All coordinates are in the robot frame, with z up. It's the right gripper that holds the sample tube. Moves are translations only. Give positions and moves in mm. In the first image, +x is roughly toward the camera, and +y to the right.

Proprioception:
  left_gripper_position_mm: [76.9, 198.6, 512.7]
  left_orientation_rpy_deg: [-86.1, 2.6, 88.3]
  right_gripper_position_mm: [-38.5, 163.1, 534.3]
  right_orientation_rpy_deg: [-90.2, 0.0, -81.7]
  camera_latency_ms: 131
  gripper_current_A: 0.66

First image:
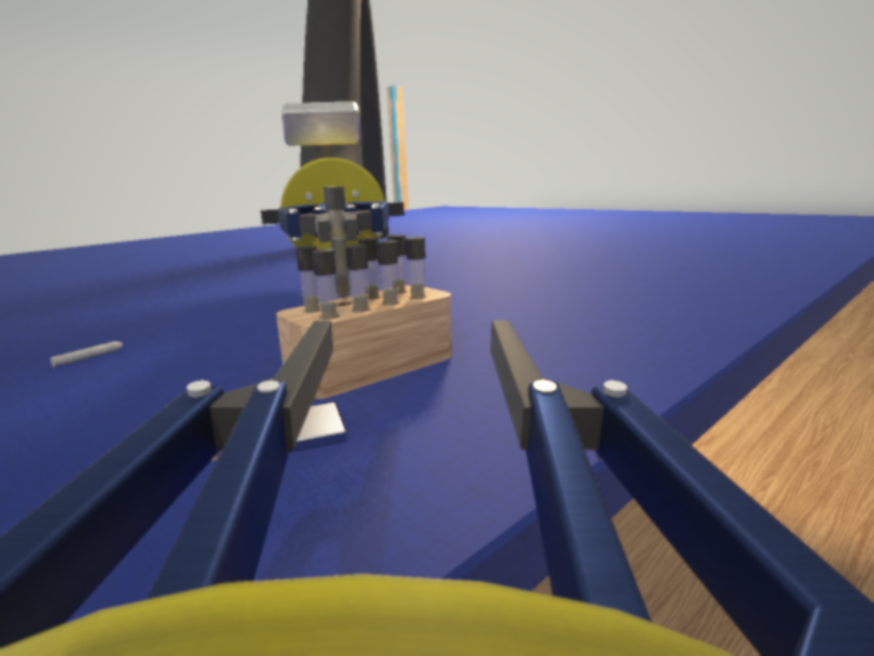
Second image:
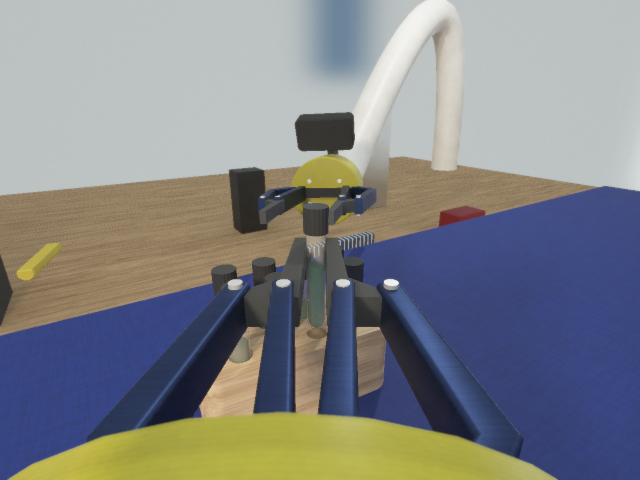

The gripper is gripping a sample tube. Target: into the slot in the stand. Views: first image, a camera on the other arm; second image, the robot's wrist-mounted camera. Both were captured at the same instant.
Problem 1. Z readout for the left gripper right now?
512.7 mm

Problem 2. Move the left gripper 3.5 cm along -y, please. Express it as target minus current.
[0.0, -35.0, 0.0]
